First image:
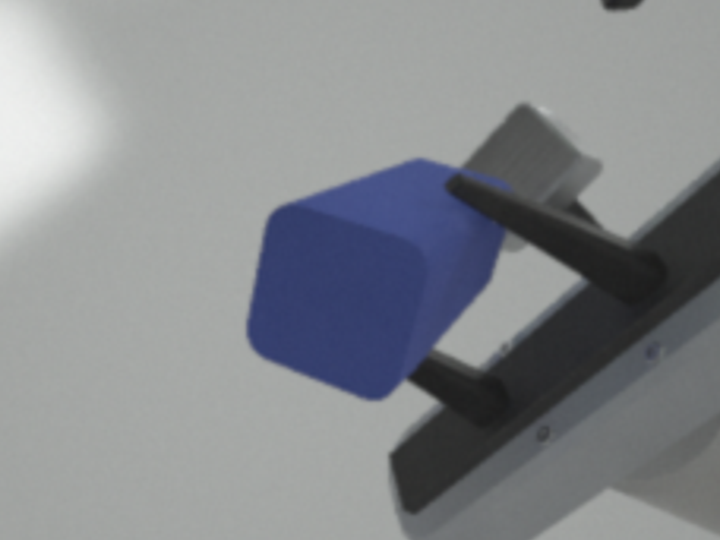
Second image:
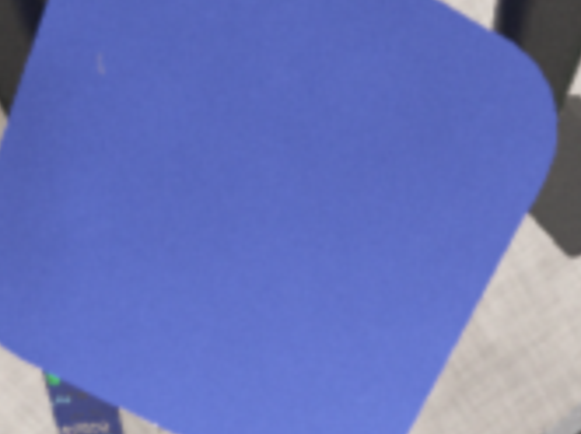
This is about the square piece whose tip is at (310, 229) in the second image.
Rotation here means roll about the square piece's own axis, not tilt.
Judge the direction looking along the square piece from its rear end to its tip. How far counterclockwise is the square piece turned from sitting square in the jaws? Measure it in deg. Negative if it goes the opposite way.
-28
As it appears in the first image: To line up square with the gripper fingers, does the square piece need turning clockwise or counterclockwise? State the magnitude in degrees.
Clockwise, 28°
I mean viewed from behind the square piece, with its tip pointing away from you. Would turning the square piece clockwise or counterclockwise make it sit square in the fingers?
Counterclockwise
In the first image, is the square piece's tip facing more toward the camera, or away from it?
Toward
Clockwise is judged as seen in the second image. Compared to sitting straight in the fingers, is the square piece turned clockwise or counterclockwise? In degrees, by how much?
Clockwise, 28°
